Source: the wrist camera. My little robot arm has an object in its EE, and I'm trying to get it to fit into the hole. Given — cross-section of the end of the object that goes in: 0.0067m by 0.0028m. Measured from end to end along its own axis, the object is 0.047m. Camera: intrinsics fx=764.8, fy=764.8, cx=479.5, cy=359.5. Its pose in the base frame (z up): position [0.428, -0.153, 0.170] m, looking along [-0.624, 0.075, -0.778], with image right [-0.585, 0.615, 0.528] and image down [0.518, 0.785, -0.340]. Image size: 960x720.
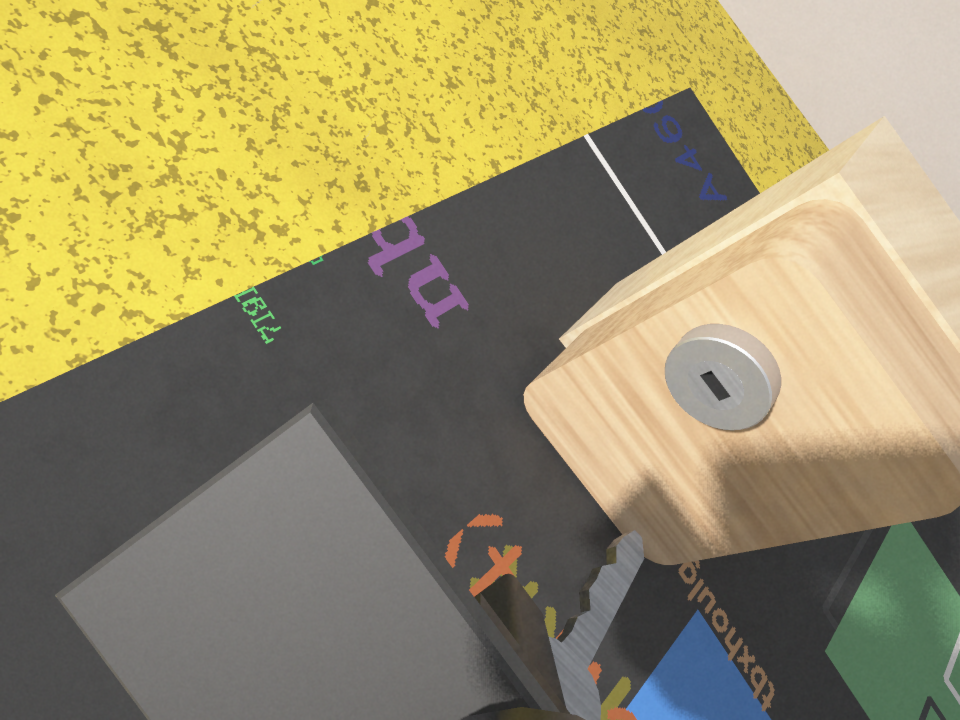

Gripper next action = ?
Tilt the object's rear end 5° to the left, pivoting on its tip. Twist it 3° clockwise, as seen from its rear end. Move the object 3.9 mm to the left and 5.4 mm nearer to the camera. Then push it straight in.

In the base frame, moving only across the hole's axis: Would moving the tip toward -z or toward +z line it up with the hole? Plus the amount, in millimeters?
+z, 3.2 mm

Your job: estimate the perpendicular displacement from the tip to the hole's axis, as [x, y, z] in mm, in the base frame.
[0.0, -5.9, 3.2]

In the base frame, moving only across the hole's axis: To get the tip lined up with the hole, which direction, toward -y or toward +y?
-y

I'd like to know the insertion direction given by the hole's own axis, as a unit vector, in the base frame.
[-1.00, 0.00, 0.00]
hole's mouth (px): (715, 385)
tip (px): (633, 535)
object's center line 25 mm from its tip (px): (575, 643)
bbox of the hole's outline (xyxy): [699, 370, 731, 401]
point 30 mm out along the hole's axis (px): (653, 469)
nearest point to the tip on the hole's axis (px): (626, 508)
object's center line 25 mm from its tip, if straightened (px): (564, 634)
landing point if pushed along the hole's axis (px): (720, 411)
